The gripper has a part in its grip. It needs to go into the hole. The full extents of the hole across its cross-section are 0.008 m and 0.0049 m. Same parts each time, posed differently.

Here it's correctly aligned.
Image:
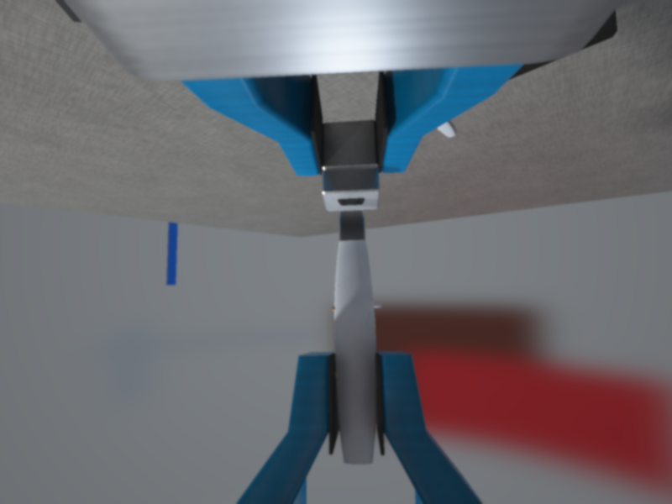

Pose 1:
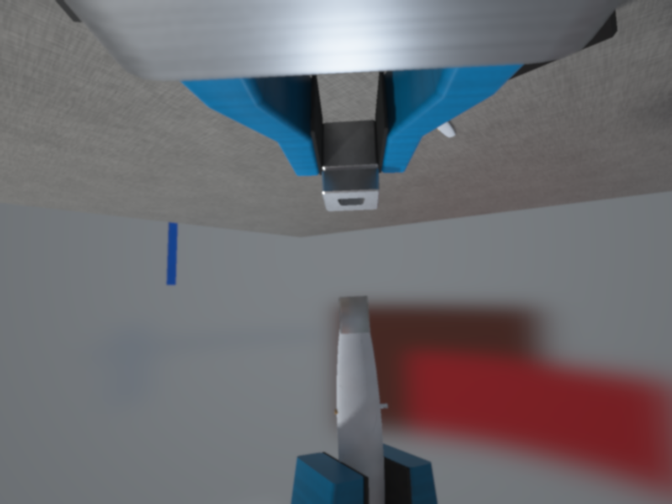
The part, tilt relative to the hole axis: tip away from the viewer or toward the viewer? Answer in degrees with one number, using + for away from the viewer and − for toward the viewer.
-7.8
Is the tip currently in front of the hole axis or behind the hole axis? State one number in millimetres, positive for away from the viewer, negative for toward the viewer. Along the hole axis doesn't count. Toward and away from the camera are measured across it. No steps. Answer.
-3.9
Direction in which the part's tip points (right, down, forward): [-0.05, -0.99, 0.15]

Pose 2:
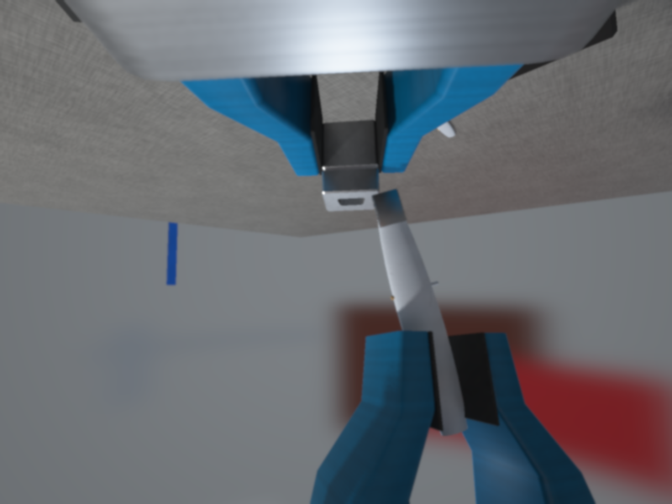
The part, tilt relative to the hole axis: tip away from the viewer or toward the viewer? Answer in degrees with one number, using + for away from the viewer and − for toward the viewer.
-11.1
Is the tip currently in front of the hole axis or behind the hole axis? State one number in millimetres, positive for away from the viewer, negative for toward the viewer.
-6.3
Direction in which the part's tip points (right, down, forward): [-0.26, -0.96, 0.11]

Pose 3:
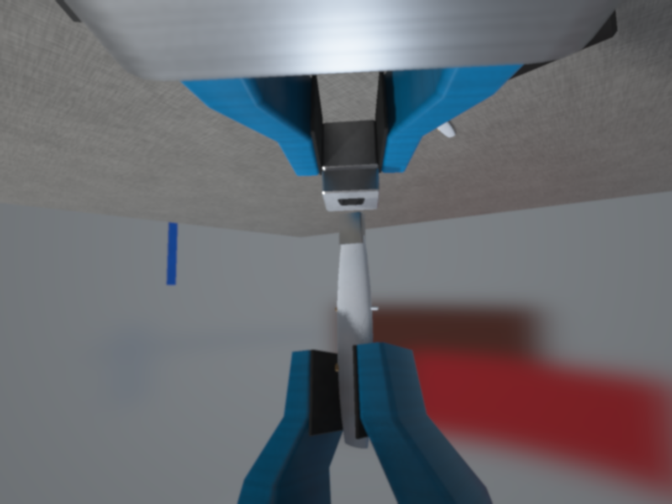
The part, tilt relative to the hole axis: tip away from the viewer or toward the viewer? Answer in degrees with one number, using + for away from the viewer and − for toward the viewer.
-9.5
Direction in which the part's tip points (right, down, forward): [-0.01, -0.99, 0.12]

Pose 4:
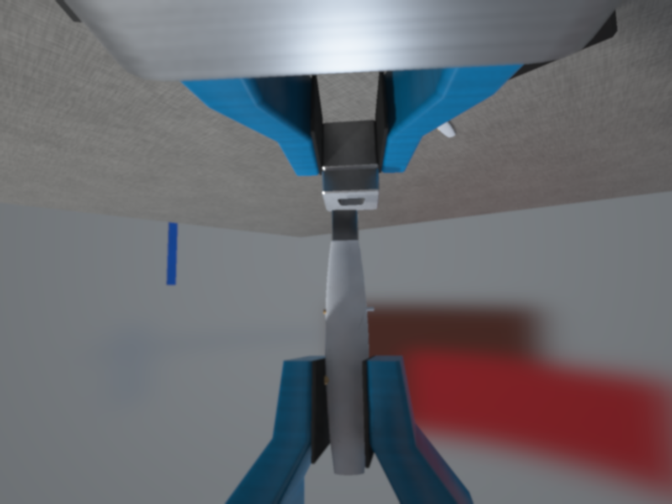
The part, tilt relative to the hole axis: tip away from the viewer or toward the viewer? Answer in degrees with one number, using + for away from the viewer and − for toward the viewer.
0.0
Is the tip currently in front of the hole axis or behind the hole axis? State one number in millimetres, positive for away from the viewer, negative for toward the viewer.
-3.0
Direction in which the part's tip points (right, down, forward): [-0.01, -0.96, 0.28]

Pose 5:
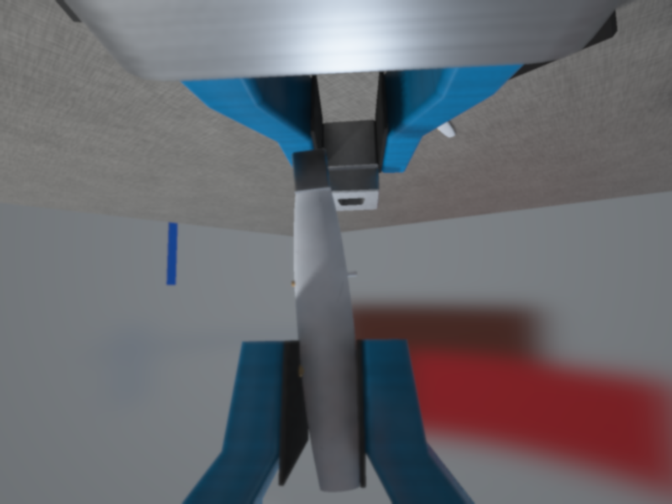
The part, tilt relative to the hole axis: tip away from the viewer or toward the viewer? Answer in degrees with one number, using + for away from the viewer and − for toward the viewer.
-3.3
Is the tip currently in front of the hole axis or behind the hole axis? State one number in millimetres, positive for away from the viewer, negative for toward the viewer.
-24.6
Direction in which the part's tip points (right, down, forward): [-0.10, -0.97, 0.23]

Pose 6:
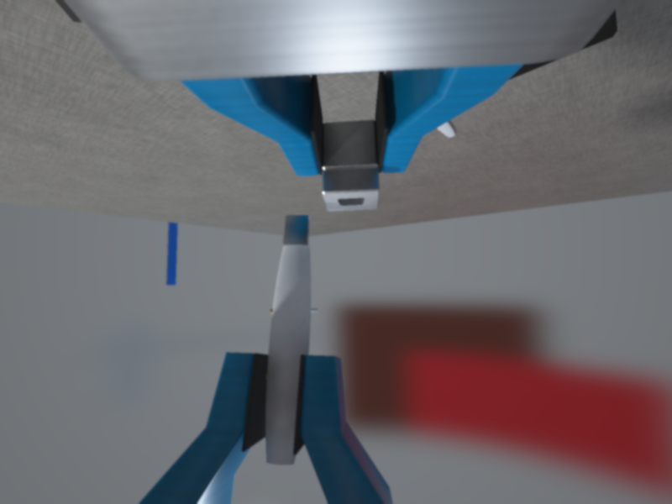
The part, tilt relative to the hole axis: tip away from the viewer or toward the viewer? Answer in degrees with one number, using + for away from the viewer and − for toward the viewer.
-0.3
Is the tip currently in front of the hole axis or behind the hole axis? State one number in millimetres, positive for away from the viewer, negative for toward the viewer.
2.4
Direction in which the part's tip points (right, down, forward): [0.03, -0.96, 0.28]

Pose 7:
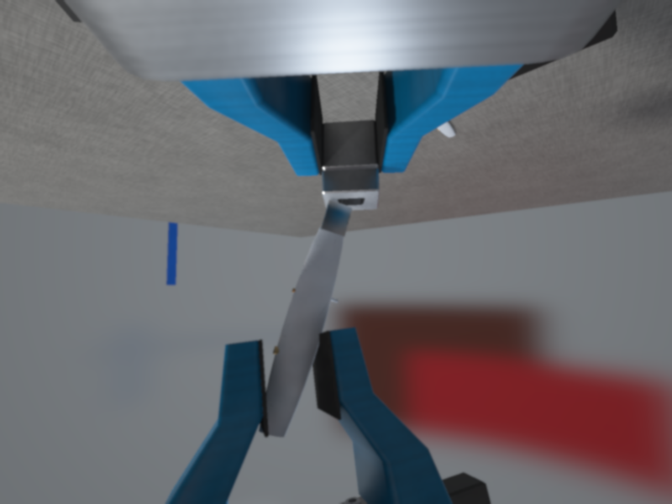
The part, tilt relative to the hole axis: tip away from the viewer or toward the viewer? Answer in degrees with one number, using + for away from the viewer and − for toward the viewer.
-3.2
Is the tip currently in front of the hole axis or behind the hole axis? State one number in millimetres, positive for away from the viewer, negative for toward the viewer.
0.0
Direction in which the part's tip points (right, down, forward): [0.27, -0.94, 0.21]
